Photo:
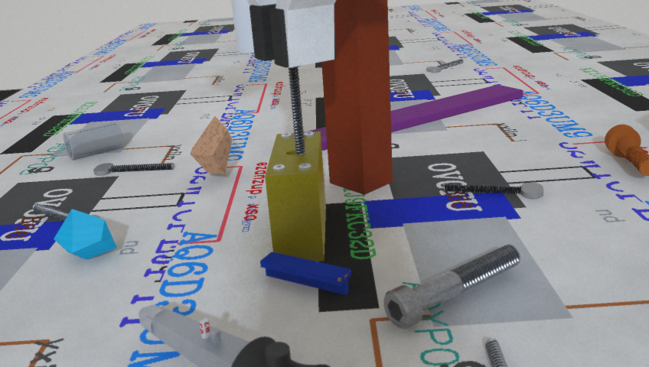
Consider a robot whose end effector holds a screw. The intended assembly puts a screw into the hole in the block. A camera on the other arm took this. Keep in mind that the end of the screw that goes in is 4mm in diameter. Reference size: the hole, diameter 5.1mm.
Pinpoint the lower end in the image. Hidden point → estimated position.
(300, 154)
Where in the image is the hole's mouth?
(293, 152)
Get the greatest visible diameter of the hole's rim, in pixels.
13
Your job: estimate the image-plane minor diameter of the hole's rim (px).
4
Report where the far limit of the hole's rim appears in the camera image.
(293, 150)
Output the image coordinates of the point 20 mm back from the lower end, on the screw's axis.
(296, 103)
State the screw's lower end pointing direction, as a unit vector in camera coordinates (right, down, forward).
[0.07, 0.93, 0.37]
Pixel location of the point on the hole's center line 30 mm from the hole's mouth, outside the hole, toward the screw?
(286, 76)
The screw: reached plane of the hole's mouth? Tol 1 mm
Yes
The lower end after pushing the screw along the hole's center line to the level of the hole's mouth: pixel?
(300, 154)
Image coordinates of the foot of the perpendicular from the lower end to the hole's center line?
(293, 152)
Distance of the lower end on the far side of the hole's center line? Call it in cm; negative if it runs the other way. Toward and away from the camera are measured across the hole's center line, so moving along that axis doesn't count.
-0.31
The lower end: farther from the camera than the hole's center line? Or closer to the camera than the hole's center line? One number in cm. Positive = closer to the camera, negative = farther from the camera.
0.31
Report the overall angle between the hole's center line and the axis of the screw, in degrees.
0
